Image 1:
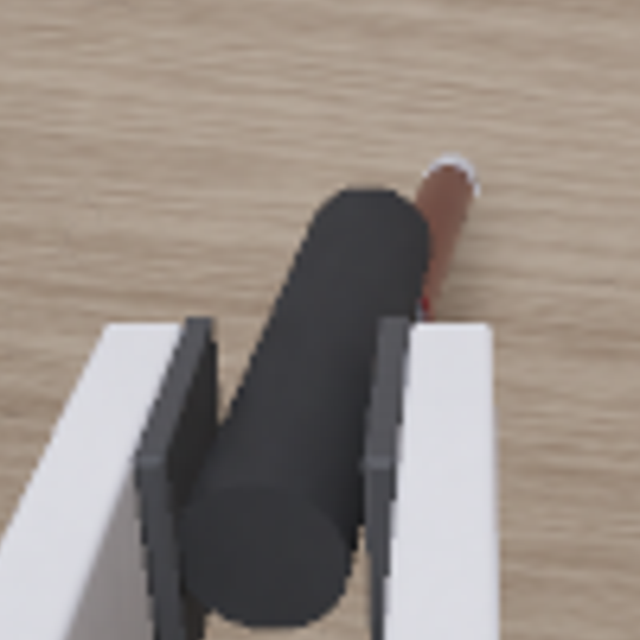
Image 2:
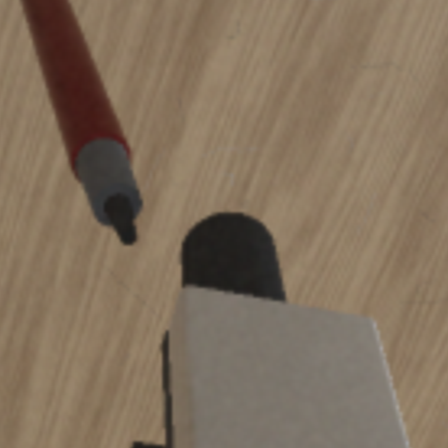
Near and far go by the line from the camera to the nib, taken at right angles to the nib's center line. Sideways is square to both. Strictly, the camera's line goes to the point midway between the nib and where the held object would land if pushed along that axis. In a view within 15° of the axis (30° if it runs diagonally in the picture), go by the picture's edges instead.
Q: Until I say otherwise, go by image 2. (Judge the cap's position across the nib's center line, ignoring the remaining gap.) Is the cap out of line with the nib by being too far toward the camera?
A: No

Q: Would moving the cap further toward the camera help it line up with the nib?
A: Yes

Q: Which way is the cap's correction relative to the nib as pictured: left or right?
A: Left

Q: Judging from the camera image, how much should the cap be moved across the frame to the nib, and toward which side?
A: 10.7 mm toward the left

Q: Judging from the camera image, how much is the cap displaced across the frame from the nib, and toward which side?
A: 10.7 mm toward the right

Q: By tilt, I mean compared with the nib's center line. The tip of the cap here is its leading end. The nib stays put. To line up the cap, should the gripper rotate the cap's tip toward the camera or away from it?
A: Rotate the tip 8° toward the camera.

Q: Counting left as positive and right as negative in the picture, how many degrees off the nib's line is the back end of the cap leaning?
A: 9°

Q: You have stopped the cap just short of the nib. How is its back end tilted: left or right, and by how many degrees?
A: Left, 9°
